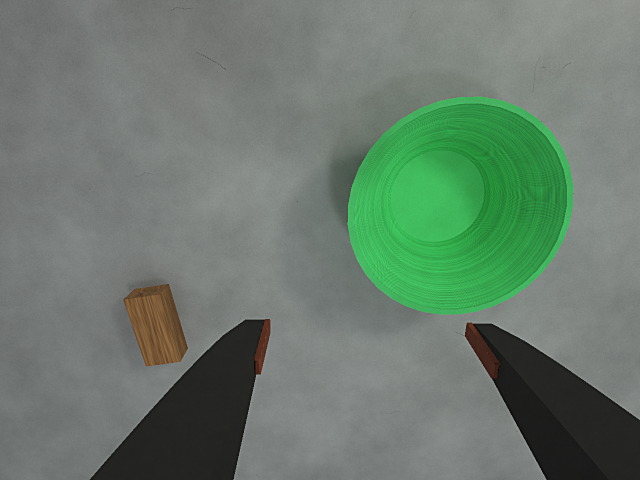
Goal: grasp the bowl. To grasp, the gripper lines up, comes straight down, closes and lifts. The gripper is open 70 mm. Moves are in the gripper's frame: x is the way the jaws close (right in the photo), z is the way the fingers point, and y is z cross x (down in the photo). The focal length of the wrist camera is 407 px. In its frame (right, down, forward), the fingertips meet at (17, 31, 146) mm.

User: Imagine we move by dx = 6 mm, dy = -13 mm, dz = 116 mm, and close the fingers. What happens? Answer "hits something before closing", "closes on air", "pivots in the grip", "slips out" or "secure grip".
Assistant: pivots in the grip

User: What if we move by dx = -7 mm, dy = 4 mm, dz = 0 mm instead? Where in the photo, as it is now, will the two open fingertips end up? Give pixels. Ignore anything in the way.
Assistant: (252, 335) and (445, 338)

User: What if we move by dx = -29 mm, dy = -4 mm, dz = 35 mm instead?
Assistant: (214, 276) and (374, 279)

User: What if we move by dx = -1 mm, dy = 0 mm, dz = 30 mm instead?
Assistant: (276, 289) and (439, 292)

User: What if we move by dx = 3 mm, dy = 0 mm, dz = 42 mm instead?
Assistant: (288, 278) and (440, 281)

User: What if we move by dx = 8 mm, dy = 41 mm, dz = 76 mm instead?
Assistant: (301, 321) and (424, 323)

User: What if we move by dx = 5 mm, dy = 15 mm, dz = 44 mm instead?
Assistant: (294, 305) and (441, 308)

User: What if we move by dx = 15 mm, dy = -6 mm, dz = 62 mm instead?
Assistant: (315, 252) and (455, 255)

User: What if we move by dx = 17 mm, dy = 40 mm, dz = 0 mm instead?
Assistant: (315, 417) and (494, 420)
